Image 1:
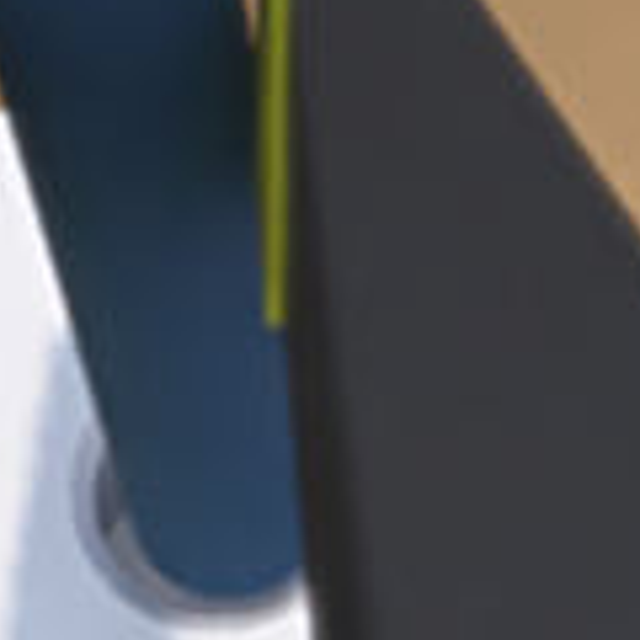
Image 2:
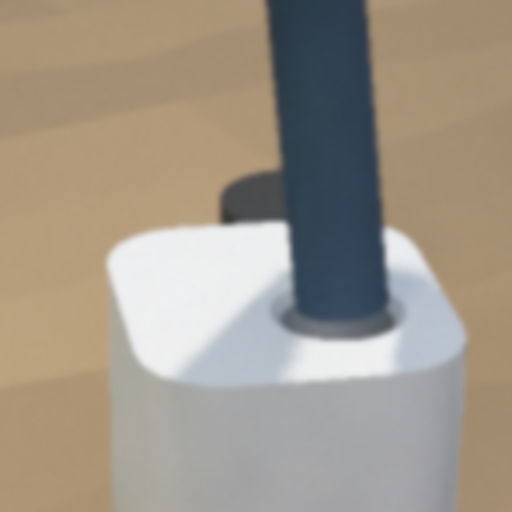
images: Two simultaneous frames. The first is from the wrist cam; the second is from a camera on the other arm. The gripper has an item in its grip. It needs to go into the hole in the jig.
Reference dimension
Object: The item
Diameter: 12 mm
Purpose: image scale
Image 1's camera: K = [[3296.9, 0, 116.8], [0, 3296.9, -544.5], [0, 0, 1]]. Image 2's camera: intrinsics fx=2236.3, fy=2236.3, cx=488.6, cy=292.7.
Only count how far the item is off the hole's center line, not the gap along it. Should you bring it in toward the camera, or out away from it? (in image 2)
Out away from it

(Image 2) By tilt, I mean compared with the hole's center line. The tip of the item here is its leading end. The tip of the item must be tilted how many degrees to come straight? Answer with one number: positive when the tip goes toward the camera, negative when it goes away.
-2°

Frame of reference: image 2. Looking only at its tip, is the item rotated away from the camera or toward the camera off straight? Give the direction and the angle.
Toward the camera, 2°

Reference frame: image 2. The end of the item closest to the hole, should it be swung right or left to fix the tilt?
It should be swung left.

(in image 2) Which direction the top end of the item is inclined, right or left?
It is inclined to the left.
